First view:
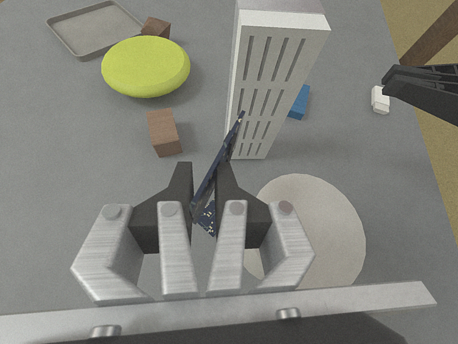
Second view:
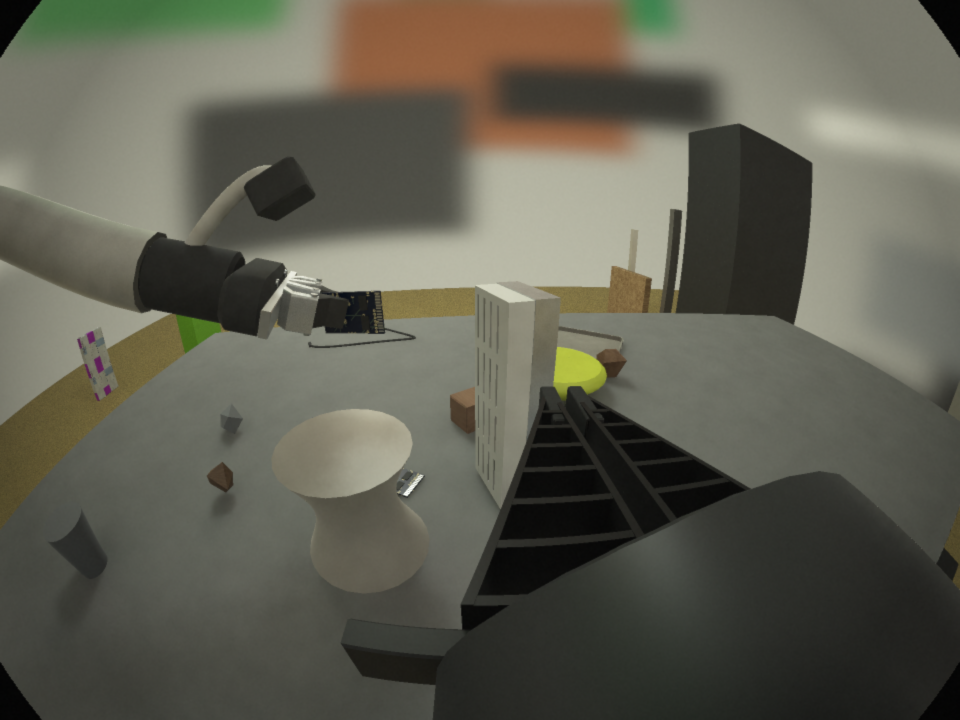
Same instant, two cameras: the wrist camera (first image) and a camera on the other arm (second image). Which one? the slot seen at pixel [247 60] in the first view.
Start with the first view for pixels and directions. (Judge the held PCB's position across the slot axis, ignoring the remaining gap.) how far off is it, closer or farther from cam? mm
closer, 9.4 mm
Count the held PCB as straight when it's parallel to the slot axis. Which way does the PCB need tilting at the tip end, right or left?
Left
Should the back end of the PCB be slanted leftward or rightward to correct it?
It should be slanted rightward.
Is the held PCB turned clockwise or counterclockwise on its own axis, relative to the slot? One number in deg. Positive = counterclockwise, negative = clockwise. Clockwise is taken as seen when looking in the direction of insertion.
-2
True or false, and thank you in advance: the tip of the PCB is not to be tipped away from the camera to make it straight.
True
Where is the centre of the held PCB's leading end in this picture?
(238, 131)
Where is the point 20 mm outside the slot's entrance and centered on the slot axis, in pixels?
(250, 81)
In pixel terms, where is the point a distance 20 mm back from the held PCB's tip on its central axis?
(220, 164)
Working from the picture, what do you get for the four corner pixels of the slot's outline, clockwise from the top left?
(249, 35), (254, 35), (246, 80), (242, 80)
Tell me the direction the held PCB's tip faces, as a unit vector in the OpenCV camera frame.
[0.41, -0.82, 0.40]
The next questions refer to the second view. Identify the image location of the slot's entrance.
(478, 316)
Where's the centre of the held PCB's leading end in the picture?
(382, 312)
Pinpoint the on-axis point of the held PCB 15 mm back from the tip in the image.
(362, 312)
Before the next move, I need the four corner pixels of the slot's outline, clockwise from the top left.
(477, 294), (479, 294), (479, 338), (477, 337)
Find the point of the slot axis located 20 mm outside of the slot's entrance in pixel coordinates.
(450, 319)
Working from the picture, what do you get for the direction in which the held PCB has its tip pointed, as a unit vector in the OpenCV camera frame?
[0.99, 0.03, -0.10]
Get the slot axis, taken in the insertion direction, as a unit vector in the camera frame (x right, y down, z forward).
[0.93, -0.14, 0.34]
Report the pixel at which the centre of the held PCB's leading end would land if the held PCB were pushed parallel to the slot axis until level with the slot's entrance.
(472, 302)
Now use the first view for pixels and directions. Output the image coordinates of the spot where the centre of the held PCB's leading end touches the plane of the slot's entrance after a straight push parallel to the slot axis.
(231, 49)
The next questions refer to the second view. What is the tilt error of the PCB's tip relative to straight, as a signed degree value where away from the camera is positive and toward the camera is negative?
-26°
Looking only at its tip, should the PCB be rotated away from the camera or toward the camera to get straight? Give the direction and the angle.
Away from the camera, 26°
